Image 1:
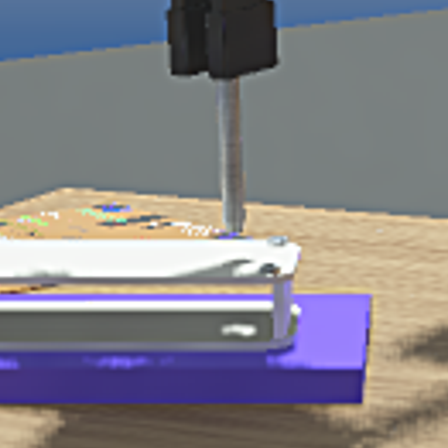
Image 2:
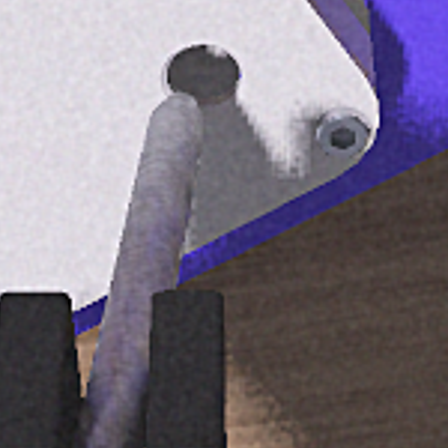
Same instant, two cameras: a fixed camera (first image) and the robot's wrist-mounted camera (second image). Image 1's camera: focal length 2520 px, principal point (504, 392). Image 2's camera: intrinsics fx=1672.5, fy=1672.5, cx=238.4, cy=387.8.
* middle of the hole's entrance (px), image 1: (238, 260)
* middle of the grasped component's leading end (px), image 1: (234, 233)
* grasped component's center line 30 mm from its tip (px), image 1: (229, 112)
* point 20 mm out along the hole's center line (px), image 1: (237, 181)
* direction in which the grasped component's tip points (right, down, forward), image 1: [0.03, 0.99, 0.14]
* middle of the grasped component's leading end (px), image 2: (180, 106)
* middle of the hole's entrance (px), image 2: (203, 79)
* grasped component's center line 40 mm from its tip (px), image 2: (125, 368)
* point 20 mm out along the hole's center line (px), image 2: (202, 205)
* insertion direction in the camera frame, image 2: [-0.01, -0.73, 0.68]
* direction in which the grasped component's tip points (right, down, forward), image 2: [0.09, -0.67, 0.73]
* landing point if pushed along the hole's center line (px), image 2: (182, 68)
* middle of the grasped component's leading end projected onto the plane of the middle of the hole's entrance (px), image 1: (235, 258)
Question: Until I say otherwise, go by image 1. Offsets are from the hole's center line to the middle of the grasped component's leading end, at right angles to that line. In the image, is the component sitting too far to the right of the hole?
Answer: No
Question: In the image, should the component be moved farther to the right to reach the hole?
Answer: Yes
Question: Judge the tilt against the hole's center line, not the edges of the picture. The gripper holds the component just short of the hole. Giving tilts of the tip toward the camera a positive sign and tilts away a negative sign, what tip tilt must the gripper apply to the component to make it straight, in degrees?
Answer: -7.1°
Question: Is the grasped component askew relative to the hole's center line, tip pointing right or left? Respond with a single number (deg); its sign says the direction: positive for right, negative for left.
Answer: 1.5
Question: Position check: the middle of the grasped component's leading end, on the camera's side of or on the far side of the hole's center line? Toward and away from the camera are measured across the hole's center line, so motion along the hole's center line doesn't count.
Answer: far side
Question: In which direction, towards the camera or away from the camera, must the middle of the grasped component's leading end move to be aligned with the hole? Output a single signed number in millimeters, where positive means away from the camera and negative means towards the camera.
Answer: -2.5
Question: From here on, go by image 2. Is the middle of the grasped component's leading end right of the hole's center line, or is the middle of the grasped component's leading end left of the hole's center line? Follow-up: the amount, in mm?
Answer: left, 2.3 mm
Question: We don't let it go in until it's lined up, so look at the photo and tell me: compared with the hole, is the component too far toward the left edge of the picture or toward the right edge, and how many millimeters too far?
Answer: Toward the left edge, 2.3 mm
